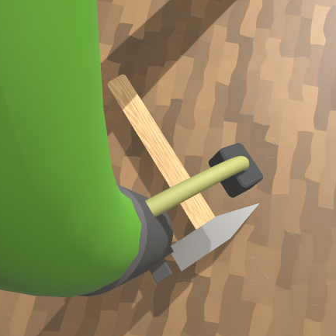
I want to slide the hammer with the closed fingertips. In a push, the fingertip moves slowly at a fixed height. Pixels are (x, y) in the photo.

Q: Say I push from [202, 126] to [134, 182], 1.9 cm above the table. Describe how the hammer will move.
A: It slides, and turns counterclockwise by about 35° (seen from above).
